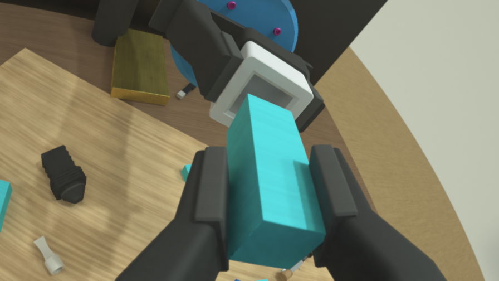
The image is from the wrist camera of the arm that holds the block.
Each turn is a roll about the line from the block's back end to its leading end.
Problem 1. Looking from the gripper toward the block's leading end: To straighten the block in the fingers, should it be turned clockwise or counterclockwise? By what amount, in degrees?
27 deg counterclockwise
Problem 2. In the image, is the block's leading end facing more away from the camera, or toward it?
away
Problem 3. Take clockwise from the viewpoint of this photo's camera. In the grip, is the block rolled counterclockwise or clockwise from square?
clockwise
